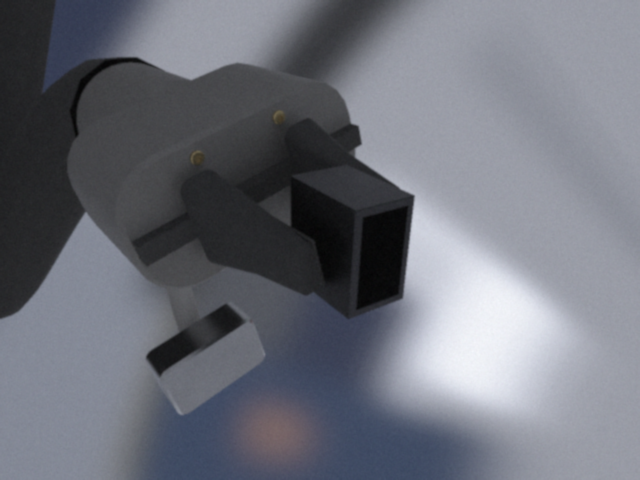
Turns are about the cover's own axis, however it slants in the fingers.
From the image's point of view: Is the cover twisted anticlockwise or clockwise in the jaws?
Clockwise
